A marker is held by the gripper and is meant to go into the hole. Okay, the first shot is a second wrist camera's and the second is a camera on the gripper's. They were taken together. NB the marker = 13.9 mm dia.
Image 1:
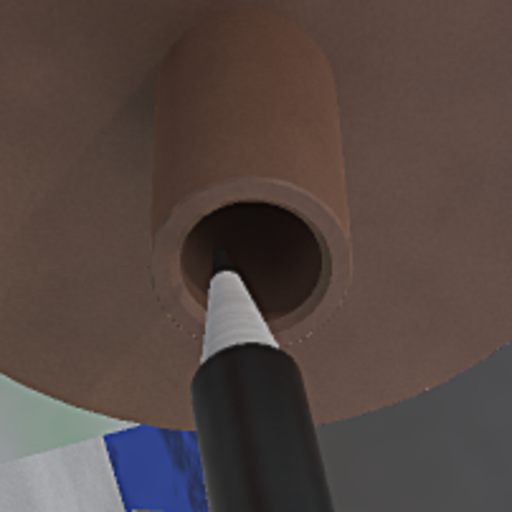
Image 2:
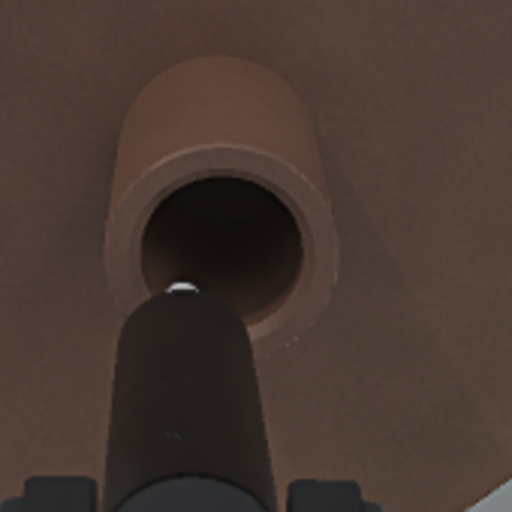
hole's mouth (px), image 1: (251, 270)
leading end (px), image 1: (219, 253)
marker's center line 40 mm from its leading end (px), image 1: (259, 450)
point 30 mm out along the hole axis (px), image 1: (255, 417)
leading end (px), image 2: (182, 284)
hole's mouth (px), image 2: (221, 259)
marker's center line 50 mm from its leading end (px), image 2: (186, 422)
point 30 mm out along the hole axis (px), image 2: (225, 359)
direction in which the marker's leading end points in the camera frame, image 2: [-0.03, -0.32, 0.95]
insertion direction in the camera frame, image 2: [-0.01, -0.43, 0.90]
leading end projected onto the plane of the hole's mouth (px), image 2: (182, 281)
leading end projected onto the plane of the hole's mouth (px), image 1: (219, 248)

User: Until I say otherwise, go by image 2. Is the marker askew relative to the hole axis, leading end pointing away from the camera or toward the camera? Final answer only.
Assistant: away

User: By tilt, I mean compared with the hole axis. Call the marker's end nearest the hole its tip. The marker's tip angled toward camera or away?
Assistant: away

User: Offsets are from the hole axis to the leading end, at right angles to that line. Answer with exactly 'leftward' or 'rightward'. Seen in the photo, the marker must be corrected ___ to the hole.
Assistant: rightward

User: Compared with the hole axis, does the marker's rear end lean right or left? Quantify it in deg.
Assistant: right, 1.0 degrees

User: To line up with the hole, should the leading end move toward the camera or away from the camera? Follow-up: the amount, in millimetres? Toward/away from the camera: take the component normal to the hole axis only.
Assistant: toward, 3 mm

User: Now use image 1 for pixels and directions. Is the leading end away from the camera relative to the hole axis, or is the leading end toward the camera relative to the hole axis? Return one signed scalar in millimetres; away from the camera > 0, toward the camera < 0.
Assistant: -3

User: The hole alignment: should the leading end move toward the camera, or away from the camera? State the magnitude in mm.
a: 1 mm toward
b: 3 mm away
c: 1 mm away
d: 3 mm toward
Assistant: b

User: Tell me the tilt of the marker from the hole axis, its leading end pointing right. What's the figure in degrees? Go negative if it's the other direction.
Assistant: -6.4
